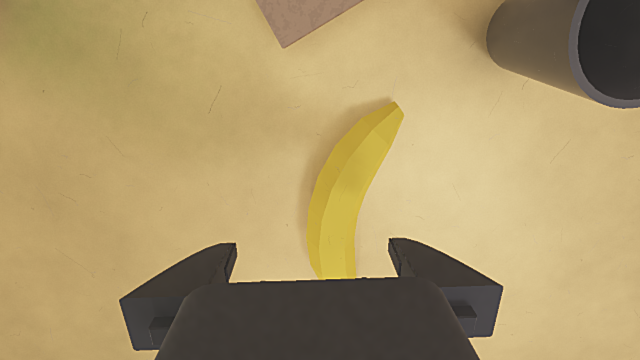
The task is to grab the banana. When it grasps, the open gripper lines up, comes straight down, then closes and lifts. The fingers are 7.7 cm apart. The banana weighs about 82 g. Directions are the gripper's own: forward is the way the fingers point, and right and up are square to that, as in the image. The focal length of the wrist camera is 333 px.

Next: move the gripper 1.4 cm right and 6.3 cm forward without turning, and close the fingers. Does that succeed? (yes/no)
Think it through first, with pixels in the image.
Open fingertips: (275, 196) and (387, 193)
Their height above the table: 0.6 cm
Way in: clear.
The fingers overlap it by 2.3 cm from their tips.
Width at the pads: 3.6 cm
Once gripped, the pads press on it about 15° from head-on.
Weight: about 82 g
Center of mass: (342, 212), 1.1 cm horizontally from the middle of where it's gripped
The pads can hold that.
Answer: yes
